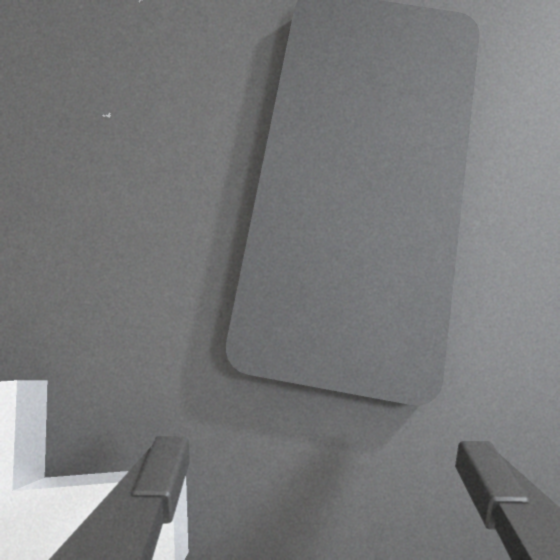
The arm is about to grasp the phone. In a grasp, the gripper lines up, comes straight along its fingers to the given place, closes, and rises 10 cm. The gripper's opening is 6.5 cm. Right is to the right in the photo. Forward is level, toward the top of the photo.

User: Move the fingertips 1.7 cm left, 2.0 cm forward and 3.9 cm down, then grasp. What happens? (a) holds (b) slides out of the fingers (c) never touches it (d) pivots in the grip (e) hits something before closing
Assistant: e

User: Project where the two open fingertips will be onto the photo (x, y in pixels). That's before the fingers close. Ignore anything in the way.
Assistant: (164, 370) and (359, 373)

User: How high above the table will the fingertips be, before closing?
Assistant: 0.2 cm
